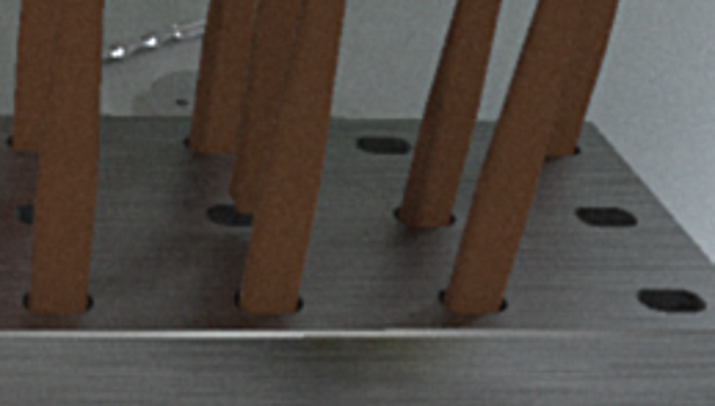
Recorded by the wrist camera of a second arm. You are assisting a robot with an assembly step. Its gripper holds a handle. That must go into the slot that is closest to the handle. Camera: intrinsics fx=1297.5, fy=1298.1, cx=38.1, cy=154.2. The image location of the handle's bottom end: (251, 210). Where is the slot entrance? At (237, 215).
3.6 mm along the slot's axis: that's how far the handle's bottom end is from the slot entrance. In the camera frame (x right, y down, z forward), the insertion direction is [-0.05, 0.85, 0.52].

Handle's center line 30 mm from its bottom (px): (274, 76)
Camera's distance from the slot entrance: 26.4 cm
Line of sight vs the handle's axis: 57 degrees
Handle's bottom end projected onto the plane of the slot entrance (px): (249, 225)
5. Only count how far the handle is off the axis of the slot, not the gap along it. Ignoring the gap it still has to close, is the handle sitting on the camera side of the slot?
Yes
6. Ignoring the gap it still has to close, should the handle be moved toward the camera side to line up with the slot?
No
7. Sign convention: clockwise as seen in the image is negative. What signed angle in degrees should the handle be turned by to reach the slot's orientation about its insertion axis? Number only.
11
